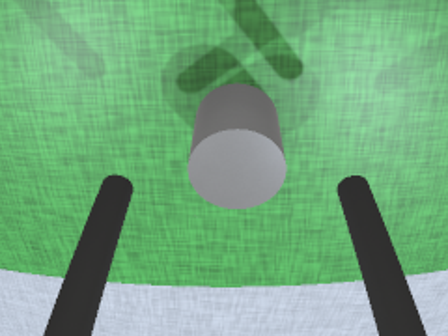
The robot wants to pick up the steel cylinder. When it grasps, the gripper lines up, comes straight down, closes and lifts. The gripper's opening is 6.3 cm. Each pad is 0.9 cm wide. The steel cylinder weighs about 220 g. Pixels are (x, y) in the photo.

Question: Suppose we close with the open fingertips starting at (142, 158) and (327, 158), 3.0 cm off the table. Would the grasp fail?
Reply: No
